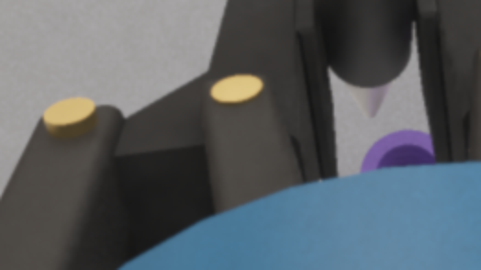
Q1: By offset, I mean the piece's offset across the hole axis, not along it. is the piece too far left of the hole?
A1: yes

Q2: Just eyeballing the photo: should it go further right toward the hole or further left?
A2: It should go further right.

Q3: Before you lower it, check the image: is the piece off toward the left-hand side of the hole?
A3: Yes

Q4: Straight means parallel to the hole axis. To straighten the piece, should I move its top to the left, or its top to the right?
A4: Top to the left

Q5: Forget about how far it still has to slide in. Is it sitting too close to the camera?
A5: Yes

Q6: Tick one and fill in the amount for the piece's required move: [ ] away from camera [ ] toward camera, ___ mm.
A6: Away from camera, 2.4 mm

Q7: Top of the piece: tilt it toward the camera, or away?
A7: Away
